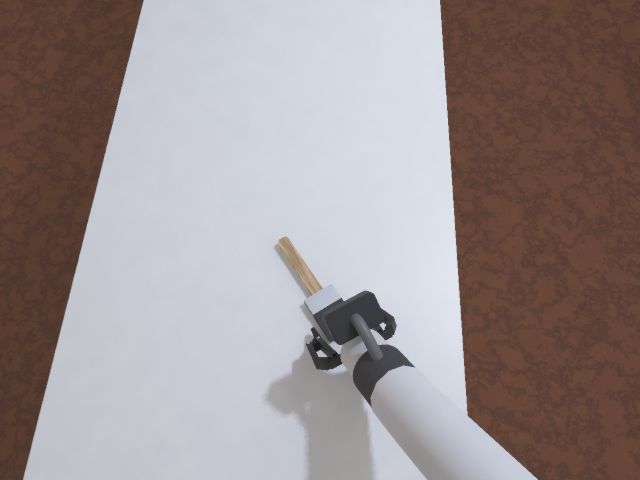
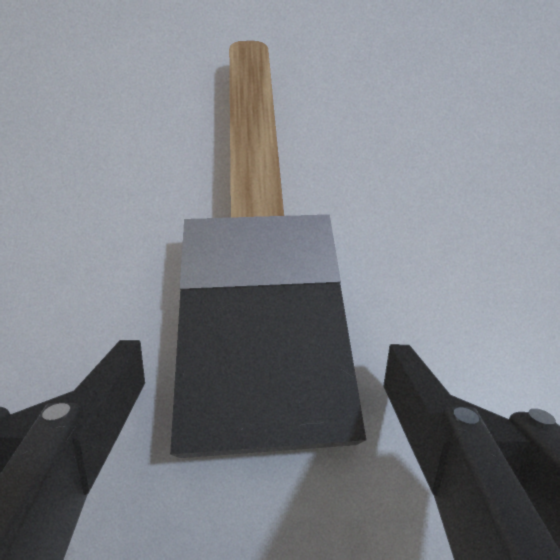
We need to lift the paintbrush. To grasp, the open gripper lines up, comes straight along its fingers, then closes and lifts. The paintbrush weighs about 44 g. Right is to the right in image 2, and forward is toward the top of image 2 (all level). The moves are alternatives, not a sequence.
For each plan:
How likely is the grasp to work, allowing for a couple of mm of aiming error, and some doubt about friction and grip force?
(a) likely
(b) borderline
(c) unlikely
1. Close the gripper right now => a
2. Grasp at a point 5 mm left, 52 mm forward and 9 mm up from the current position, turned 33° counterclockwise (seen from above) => c
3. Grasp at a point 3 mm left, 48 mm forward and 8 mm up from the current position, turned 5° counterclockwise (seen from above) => b
